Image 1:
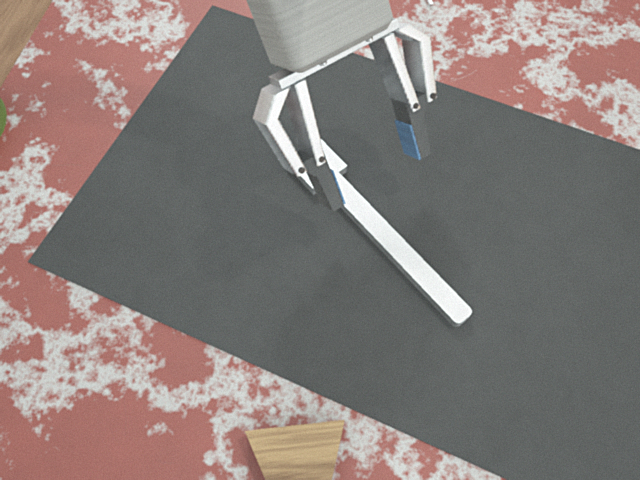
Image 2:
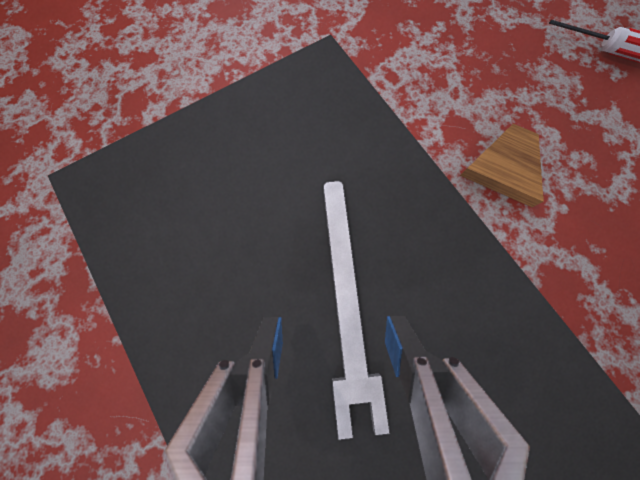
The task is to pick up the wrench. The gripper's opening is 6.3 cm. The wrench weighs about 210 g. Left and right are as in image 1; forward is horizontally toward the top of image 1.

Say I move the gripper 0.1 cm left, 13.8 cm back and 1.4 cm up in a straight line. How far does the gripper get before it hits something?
All the way
